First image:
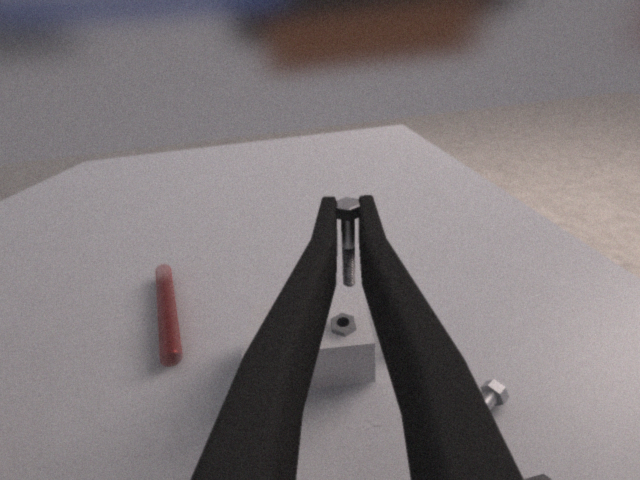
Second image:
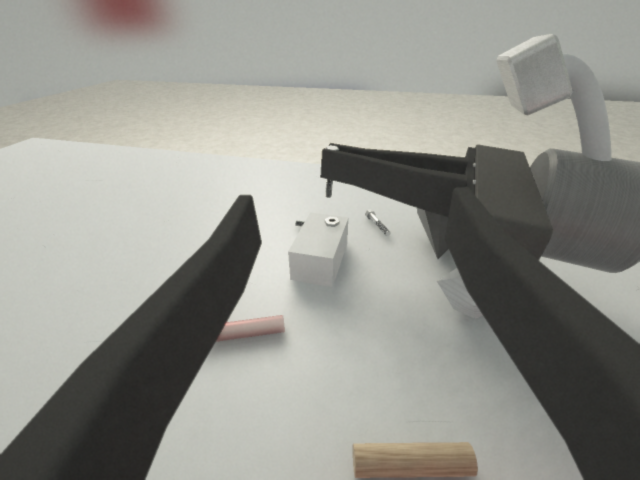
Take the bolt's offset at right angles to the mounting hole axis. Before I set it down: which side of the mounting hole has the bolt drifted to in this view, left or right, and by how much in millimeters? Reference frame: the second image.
Left, 3.5 millimeters
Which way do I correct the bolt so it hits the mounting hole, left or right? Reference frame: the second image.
right
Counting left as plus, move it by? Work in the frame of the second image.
-3.5 mm
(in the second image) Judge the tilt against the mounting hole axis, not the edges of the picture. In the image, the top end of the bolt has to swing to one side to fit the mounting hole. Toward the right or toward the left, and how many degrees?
Toward the left, 4°
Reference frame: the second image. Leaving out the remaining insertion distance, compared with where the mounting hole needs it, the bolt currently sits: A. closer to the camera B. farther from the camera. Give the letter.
B
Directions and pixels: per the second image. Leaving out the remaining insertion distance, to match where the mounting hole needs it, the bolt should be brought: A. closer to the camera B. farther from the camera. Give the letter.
A
